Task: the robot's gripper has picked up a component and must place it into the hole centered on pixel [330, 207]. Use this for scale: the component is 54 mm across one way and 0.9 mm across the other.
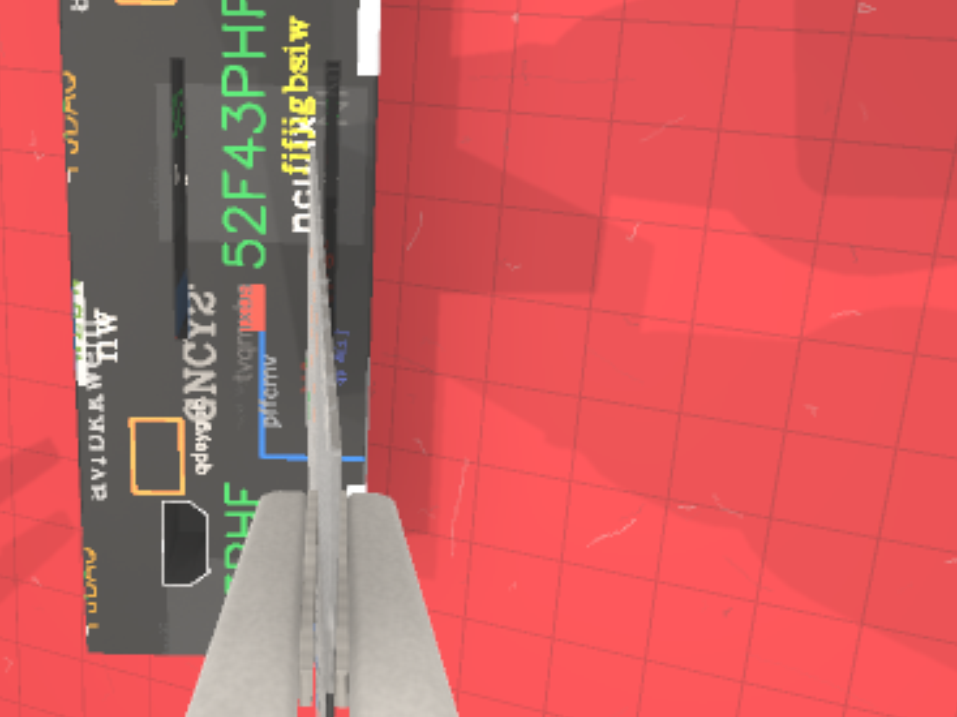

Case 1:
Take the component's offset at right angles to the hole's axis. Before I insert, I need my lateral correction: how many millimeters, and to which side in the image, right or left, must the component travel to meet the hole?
3 mm, right

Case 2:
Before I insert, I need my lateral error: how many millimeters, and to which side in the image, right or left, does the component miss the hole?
3 mm, left

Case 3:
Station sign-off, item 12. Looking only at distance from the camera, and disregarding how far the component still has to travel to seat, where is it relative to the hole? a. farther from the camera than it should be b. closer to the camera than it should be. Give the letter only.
a

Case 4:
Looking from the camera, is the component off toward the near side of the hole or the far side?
Far side

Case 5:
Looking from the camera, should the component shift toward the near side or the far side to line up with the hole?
Near side

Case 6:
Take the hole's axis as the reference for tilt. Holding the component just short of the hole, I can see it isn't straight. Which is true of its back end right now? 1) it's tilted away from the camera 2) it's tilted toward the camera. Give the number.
1

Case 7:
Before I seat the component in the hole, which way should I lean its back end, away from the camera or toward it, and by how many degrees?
Toward the camera, by 6.2 degrees.

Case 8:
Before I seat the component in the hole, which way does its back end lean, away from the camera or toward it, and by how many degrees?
Away from the camera, by 6.2 degrees.

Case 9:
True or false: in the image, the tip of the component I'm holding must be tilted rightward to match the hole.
True
